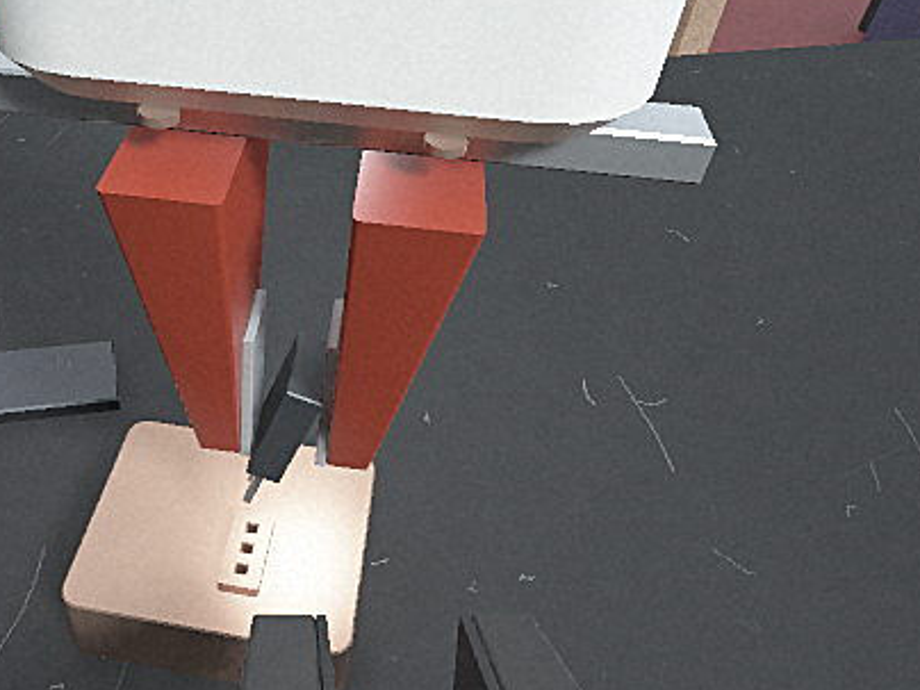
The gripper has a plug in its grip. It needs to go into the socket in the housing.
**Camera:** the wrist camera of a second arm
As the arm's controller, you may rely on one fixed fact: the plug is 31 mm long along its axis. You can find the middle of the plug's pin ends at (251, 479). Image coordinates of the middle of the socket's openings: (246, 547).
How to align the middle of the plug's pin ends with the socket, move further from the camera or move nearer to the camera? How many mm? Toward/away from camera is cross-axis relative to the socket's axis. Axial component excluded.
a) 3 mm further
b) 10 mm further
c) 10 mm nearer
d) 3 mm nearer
d
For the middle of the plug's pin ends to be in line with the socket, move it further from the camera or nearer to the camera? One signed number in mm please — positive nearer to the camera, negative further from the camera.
3
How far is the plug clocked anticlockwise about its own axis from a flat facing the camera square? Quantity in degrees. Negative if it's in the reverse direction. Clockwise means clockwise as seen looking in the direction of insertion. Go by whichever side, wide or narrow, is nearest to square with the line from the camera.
11
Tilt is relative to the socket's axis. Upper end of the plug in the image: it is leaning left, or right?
right
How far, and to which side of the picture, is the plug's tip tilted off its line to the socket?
17° to the left
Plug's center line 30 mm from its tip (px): (308, 369)
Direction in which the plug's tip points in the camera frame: [-0.33, 0.66, 0.68]
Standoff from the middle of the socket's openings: 17 mm
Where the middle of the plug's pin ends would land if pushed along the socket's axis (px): (249, 533)
